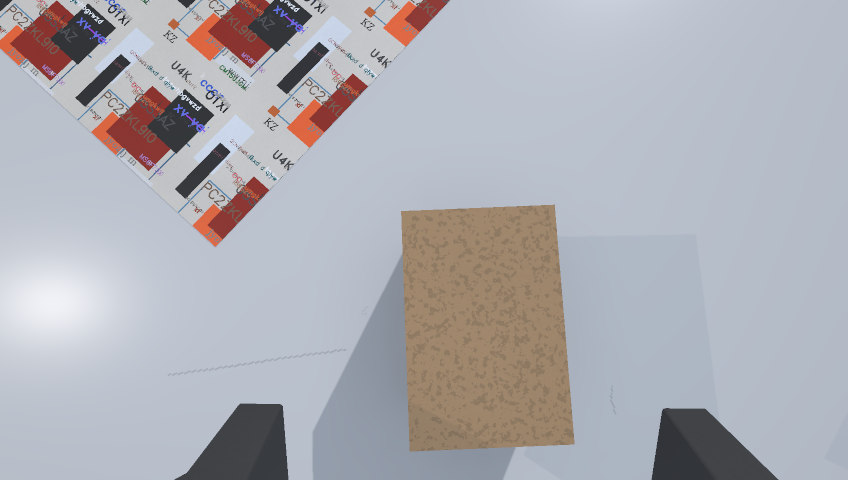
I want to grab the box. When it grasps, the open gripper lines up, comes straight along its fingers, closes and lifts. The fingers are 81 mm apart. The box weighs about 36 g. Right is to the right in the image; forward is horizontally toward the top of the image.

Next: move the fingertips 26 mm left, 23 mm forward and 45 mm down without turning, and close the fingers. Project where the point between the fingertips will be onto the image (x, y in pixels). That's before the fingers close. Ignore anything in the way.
(372, 337)

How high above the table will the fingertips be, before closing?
29 mm

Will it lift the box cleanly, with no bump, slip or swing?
No

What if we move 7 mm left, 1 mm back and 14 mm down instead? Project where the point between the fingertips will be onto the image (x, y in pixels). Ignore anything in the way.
(438, 438)
